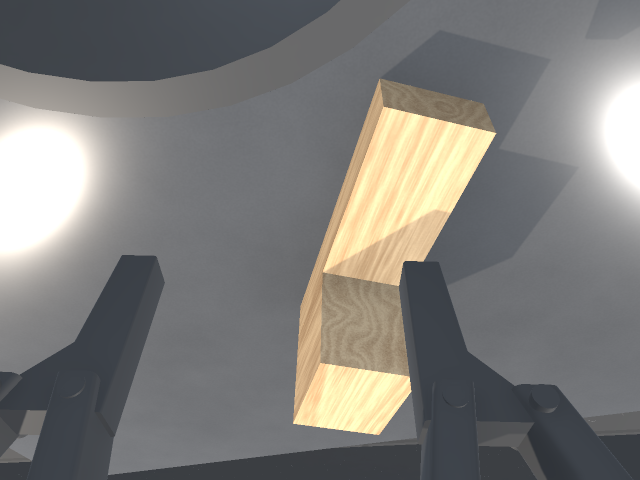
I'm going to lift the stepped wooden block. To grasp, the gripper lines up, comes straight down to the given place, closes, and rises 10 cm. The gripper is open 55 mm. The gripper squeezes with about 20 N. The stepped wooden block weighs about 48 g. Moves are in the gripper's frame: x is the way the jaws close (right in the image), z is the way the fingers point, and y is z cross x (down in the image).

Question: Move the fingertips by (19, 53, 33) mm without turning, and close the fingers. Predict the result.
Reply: It's held firmly, and lifts cleanly.

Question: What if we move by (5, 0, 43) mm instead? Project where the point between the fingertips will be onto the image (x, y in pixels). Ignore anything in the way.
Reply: (307, 162)

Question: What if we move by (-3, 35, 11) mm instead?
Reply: (279, 323)

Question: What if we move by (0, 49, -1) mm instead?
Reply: (288, 385)
